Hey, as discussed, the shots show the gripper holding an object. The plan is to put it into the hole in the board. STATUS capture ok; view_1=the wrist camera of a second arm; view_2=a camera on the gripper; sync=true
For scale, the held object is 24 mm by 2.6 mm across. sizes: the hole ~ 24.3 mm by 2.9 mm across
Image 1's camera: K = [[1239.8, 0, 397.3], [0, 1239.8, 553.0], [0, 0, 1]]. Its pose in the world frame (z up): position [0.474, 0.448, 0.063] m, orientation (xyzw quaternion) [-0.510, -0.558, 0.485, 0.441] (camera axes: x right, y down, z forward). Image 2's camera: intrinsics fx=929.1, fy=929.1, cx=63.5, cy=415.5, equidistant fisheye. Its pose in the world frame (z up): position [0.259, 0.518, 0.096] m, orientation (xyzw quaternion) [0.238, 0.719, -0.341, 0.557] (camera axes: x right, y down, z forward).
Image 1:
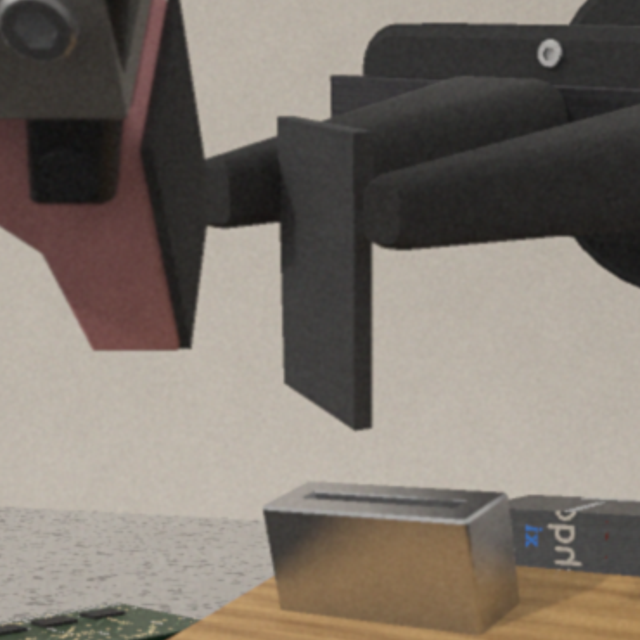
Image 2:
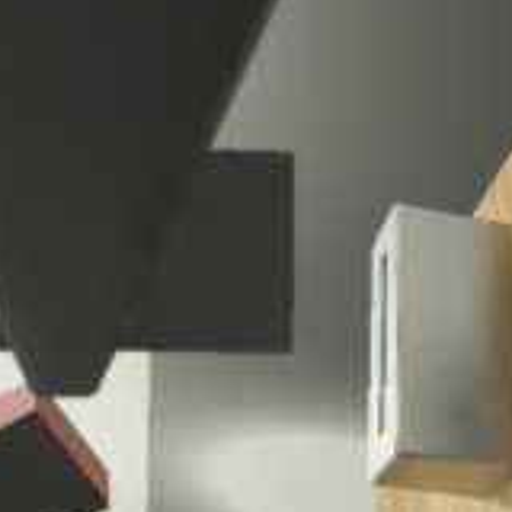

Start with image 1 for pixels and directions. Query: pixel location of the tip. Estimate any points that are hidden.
(325, 405)

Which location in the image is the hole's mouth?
(381, 499)

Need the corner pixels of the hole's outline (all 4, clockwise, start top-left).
(302, 497), (314, 491), (464, 500), (453, 507)

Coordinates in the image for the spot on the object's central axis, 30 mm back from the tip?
(322, 176)

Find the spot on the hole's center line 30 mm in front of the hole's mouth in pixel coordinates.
(347, 272)

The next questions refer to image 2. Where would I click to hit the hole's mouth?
(383, 339)

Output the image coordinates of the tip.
(292, 252)

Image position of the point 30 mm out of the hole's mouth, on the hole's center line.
(134, 303)

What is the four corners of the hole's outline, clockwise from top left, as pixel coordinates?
(386, 247), (384, 430), (377, 439), (380, 259)

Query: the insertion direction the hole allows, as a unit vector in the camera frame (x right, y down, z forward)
[0.99, 0.14, -0.08]

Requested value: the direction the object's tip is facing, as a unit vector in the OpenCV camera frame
[1.00, 0.00, 0.00]

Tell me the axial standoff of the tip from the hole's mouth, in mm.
12.1 mm

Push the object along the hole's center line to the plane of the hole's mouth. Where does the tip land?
(388, 268)

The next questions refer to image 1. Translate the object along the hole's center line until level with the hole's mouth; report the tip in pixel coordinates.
(339, 490)

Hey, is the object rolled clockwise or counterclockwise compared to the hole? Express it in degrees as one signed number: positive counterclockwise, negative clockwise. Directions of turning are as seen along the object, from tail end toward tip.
-31

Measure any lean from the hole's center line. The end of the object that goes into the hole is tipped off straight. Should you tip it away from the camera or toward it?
toward

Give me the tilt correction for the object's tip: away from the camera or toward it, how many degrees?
Toward the camera, 4°

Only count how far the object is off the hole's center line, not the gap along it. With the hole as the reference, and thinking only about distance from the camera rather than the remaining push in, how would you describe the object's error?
Further from the camera than the target

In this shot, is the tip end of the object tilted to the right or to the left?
It's tilted to the left.

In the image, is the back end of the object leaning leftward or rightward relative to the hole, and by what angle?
Rightward, 8°

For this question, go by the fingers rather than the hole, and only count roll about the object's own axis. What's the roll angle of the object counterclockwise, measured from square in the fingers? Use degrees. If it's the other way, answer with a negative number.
-31

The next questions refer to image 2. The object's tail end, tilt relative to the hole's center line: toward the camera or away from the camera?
Toward

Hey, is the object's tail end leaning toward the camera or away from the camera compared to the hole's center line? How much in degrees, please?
Toward, 6°
